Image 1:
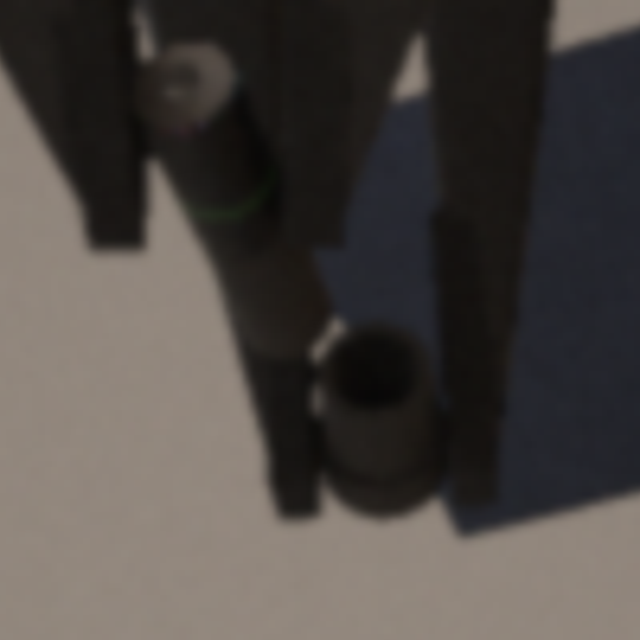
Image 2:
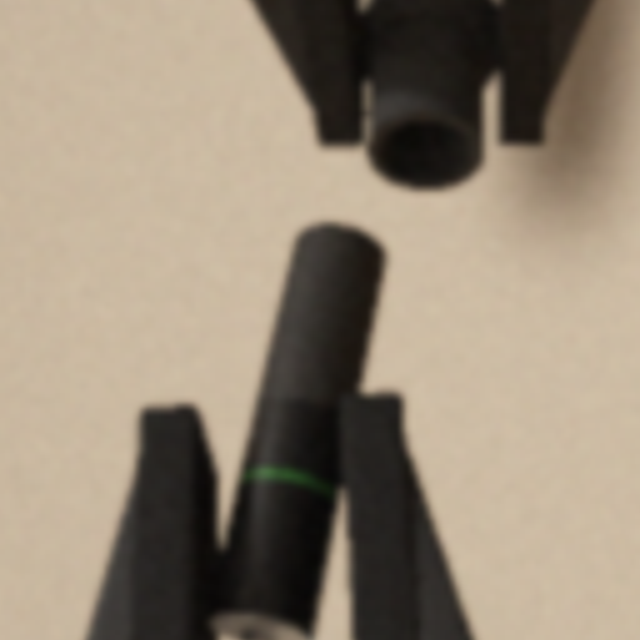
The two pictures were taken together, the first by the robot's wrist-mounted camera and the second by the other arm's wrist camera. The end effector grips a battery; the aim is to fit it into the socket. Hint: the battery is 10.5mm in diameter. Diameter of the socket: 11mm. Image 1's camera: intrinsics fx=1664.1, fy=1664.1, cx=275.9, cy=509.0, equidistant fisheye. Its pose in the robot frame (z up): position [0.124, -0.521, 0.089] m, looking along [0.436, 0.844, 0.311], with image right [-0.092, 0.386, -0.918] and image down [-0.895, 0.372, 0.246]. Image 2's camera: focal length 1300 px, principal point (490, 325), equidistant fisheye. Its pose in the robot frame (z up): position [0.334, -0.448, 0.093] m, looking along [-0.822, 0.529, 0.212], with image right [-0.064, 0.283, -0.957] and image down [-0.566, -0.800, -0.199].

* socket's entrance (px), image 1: (374, 370)
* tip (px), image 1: (289, 319)
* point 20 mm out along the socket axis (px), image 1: (364, 278)
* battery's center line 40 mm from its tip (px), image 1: (193, 110)
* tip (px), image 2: (341, 249)
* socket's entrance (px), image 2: (425, 153)
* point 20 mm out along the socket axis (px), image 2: (420, 294)
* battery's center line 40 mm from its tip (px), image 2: (267, 594)
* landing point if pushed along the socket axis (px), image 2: (349, 156)
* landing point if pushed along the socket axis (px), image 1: (300, 379)
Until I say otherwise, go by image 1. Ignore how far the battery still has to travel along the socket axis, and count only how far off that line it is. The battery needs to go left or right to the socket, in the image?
Right
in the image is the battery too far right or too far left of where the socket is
too far left
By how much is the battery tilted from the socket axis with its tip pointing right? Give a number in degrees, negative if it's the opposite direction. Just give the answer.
+7
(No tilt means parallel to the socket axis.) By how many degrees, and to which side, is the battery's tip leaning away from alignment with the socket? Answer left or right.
7 degrees, right
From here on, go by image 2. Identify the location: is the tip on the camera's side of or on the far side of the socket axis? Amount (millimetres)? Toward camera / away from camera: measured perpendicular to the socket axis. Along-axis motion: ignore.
far side, 1.3 mm
